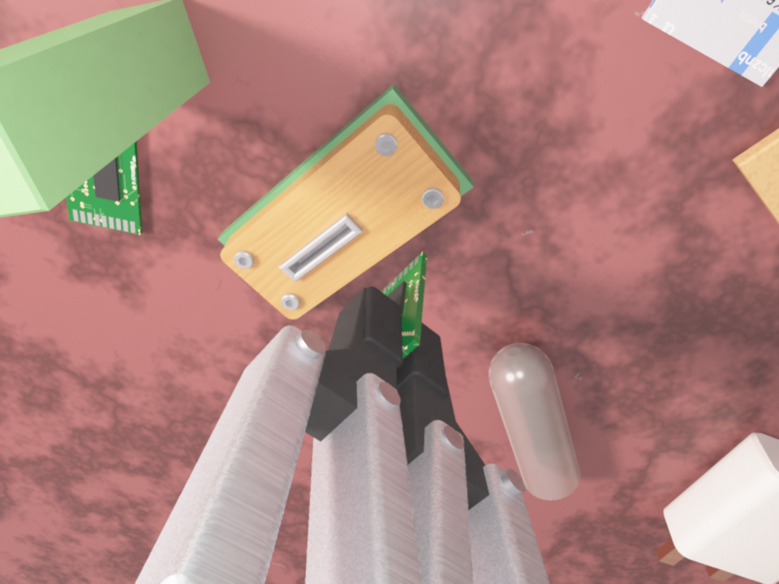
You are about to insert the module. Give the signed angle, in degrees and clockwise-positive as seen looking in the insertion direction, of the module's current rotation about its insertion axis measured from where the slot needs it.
-8°
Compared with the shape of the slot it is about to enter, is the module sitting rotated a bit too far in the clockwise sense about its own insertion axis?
No
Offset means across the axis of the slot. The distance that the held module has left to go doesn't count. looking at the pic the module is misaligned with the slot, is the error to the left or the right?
to the right
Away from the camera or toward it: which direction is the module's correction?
Toward the camera.
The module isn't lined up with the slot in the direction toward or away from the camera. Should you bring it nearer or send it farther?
Nearer
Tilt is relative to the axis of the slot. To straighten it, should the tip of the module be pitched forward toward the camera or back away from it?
The tip should be pitched forward toward the camera.
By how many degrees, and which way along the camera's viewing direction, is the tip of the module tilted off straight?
4° away from the camera
